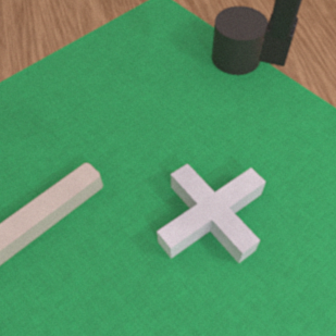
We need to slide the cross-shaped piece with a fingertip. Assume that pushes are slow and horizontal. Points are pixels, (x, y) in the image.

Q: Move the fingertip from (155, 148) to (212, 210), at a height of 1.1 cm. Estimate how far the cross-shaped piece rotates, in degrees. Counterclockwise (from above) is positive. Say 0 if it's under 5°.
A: 0
